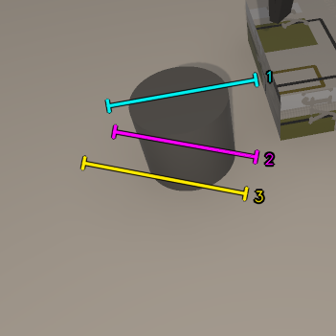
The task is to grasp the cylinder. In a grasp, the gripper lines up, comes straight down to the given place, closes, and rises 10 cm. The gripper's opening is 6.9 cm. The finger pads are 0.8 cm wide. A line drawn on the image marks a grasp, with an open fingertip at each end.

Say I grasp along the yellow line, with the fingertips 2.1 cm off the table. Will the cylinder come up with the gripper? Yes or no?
No
